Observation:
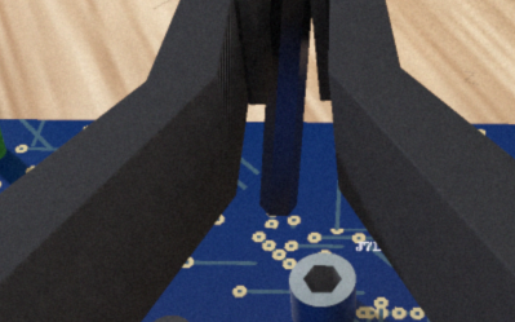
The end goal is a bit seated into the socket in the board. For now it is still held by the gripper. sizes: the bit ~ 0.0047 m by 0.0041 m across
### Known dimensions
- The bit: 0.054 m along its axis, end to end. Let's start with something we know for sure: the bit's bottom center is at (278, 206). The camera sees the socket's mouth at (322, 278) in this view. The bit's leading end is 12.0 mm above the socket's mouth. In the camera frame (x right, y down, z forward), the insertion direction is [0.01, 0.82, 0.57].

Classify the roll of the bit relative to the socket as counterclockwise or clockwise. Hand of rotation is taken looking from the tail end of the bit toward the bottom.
Counterclockwise
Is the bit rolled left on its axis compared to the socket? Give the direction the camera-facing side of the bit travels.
No
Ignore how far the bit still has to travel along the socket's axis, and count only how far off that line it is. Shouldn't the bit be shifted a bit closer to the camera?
Yes
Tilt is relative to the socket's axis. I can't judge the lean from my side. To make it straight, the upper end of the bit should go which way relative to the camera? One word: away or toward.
toward
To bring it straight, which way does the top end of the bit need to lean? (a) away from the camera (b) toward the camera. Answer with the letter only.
b
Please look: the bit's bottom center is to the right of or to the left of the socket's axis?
Left
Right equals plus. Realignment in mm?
5.1 mm
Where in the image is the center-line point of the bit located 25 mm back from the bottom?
(289, 34)
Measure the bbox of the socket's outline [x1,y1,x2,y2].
[304, 265, 340, 292]
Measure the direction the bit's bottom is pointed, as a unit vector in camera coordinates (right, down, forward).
[-0.09, 0.88, 0.47]
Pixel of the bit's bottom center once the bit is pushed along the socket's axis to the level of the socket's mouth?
(283, 270)
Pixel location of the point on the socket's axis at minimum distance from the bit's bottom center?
(319, 215)
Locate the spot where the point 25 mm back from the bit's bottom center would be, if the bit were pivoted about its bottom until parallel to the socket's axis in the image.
(265, 48)
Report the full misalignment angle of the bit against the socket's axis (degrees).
9°
